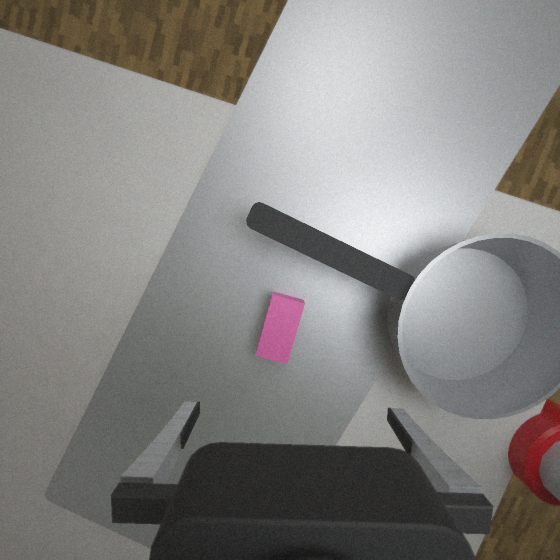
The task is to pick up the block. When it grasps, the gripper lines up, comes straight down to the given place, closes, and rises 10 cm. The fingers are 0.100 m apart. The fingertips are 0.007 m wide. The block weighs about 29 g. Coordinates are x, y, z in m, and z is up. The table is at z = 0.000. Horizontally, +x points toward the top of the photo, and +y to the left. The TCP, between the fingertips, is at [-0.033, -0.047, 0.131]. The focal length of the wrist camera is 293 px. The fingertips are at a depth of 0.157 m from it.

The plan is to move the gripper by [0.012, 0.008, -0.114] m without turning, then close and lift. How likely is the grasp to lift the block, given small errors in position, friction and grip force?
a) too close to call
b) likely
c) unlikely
a
